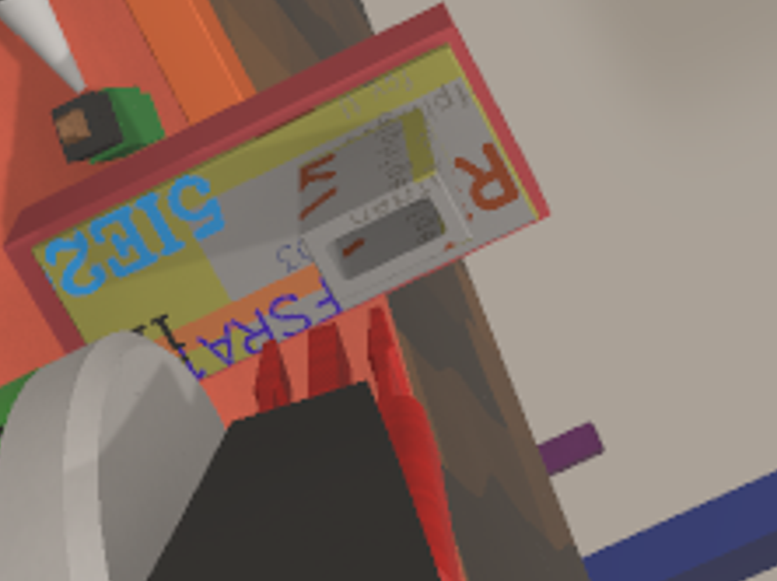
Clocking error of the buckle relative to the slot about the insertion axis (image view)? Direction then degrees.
CW 9 deg
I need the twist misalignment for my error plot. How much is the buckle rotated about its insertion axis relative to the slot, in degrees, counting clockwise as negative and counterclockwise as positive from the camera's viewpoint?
-9°
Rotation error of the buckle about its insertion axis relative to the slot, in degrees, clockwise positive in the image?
+9
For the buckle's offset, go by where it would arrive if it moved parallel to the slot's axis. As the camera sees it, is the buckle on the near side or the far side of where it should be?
the near side
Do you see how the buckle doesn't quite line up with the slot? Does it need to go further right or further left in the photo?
It needs to go further right.
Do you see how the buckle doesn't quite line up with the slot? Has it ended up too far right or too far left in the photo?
It's ended up too far left.
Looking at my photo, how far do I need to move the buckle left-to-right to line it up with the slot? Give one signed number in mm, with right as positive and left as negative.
+8.3 mm
